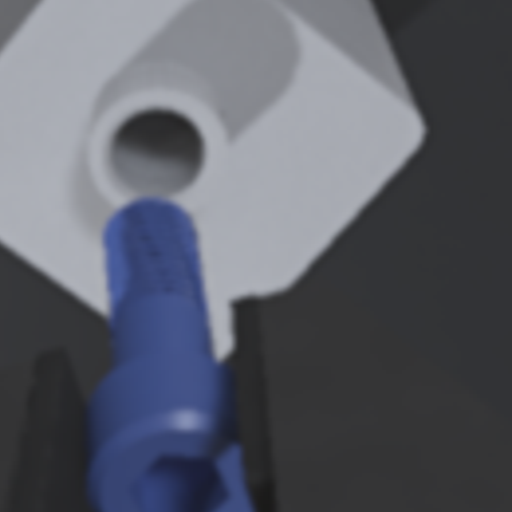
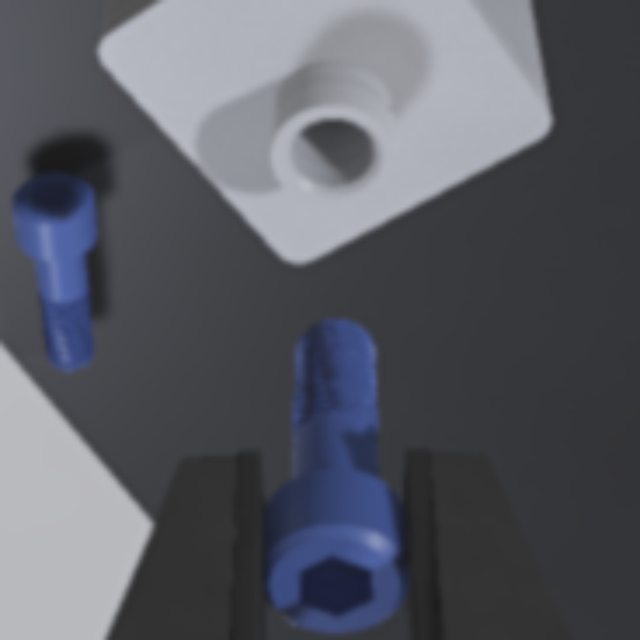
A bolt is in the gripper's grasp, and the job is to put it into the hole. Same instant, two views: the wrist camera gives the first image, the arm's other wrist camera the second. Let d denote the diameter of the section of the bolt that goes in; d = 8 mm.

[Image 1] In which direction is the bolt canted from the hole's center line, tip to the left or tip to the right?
Left

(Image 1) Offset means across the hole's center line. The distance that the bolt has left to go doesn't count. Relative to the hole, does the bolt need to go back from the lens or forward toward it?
Back from the lens, 3 mm.

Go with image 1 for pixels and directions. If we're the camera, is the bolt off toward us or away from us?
toward us

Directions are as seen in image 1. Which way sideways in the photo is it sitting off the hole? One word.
left

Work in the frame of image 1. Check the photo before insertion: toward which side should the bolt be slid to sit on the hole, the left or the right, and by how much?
The right, 1 mm

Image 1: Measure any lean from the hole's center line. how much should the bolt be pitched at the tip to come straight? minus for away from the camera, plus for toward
-7°

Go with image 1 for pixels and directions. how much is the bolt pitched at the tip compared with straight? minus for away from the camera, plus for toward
+7°
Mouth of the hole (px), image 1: (158, 155)
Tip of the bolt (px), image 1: (149, 235)
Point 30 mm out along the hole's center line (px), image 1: (164, 288)
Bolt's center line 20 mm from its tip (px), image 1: (166, 375)
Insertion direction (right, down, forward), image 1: [-0.02, -0.46, 0.89]
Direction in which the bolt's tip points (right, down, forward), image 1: [-0.06, -0.57, 0.82]
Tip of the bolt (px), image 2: (335, 349)
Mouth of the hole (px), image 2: (332, 157)
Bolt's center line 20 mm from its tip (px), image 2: (335, 480)
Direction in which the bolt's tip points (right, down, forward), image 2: [0.02, -0.60, 0.80]
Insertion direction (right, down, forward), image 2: [0.01, -0.70, 0.71]
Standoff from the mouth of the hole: 27 mm
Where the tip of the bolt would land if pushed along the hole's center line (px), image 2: (333, 183)
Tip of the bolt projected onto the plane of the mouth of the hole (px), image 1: (146, 122)

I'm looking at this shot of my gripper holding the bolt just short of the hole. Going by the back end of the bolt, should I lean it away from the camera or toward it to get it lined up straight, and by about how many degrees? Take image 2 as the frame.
Away from the camera, 8°

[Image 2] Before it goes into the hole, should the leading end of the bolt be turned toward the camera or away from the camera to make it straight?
toward
